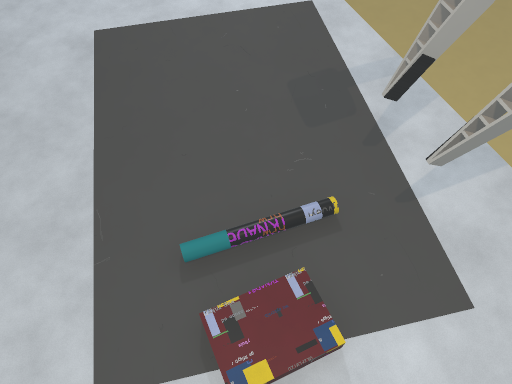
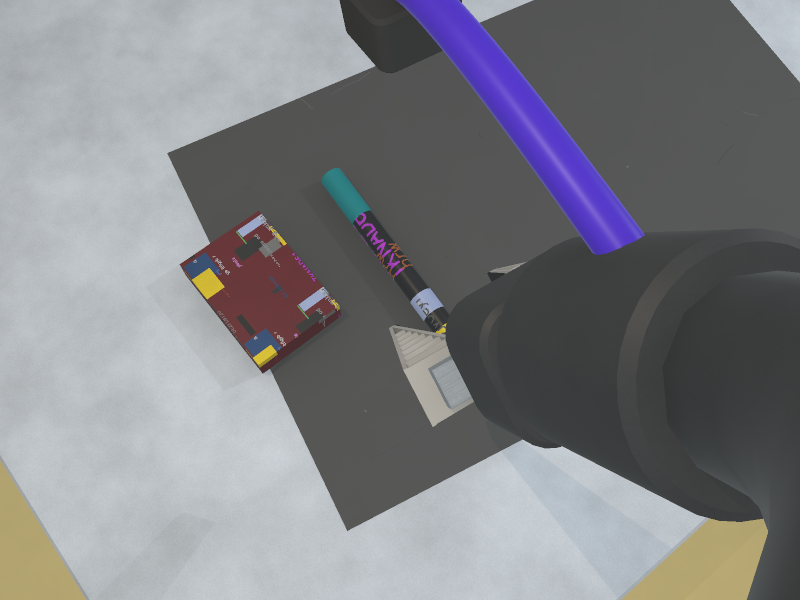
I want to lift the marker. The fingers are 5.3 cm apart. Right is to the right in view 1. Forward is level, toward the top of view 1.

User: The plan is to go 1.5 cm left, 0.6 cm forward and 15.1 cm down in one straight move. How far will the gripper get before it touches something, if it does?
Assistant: About 12.2 cm
